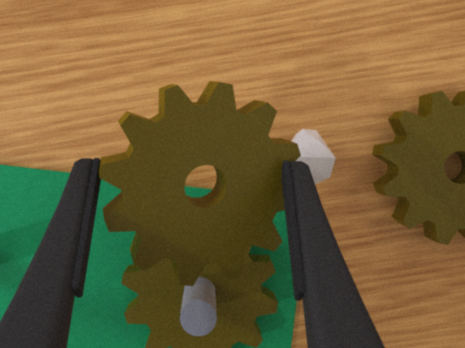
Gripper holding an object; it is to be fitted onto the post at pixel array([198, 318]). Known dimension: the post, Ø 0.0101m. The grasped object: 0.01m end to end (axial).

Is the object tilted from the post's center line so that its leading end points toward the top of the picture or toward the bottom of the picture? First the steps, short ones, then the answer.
Leading end at x=197, y=177
10 mm back along its center line: x=206, y=186
If it were straight, that would be at x=196, y=181
The difference has a component of 5.0 px toward the bottom of the picture
At about 4.18 px/mm, that's 5.0 / 4.18 = 1.2 mm
Its rear end leans asin(1.2 / 10) = 7° that way, so its leading end points toward the top of the picture
Final answer: up
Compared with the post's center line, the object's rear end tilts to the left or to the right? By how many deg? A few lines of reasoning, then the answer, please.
Leading end at x=197, y=177
10 mm back along its center line: x=206, y=186
If it were straight, that would be at x=196, y=181
The difference has a component of 9.9 px to the right
At about 4.2 px/mm, that's 9.9 / 4.2 = 2.4 mm
Its rear end leans asin(2.4 / 10) = 14° that way, so its leading end points to the left
Final answer: right, 14 deg
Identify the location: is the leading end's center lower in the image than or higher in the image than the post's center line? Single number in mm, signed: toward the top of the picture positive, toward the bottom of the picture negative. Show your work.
Leading end at x=197, y=177, post at x=198, y=318
Gap along the axis ≈ 7.5 mm
Pushed straight on, it lands at x=197, y=175
Its miss has a component of 142.6 px toward the top of the picture
Scale that way ≈ 3.63 px/mm
Offset = 142.6 / 3.63 = 39.3 mm
Final answer: 39.3
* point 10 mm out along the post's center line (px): x=197, y=332
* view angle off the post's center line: 20 deg
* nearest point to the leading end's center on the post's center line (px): x=197, y=328
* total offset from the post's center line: 39.2 mm
